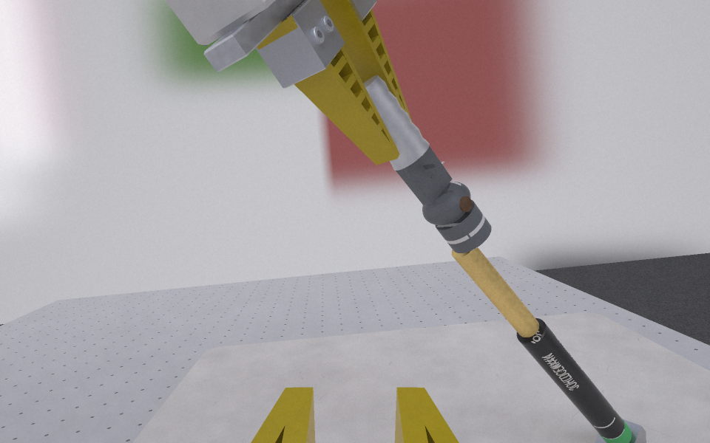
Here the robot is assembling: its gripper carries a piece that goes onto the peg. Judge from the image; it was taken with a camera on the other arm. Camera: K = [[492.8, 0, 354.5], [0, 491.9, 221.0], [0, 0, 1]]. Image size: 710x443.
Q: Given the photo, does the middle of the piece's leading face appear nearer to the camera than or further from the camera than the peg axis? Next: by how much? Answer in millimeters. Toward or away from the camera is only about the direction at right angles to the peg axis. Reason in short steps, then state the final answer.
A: Leading end at (472, 238), peg at (459, 245)
Gap along the axis ≈ 1.8 mm
Pushed straight on, it lands at (474, 240)
Its miss has a component of 5.3 px nearer to the camera
Scale that way ≈ 1.45 px/mm
Offset = 5.3 / 1.45 = 3.7 mm
Answer: Nearer, 3.7 mm

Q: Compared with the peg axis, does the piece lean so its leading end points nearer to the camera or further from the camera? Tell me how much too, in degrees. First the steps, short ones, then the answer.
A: If it were straight, the piece would be seen about 54° from end-on
It's seen about 62° from end-on
Its tail end leans 62 - 54 = 8° further from the camera, so its leading end points nearer to the camera
Answer: Nearer, 8°

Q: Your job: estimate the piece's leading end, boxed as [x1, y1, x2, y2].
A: [452, 222, 491, 253]

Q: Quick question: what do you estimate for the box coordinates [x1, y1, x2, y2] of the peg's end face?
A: [453, 239, 466, 251]

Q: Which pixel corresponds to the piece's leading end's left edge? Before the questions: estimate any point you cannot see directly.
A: (453, 251)

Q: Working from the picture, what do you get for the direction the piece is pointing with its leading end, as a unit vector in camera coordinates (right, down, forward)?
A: [0.61, 0.73, 0.32]

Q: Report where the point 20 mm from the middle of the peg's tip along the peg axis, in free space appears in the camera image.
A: (433, 213)

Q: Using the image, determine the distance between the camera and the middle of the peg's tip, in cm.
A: 20.8 cm

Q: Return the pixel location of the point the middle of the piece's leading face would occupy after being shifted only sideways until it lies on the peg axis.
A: (457, 242)

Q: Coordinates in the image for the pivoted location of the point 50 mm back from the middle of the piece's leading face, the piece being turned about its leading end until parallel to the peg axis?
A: (399, 148)

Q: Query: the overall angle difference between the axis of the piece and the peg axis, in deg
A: 8°
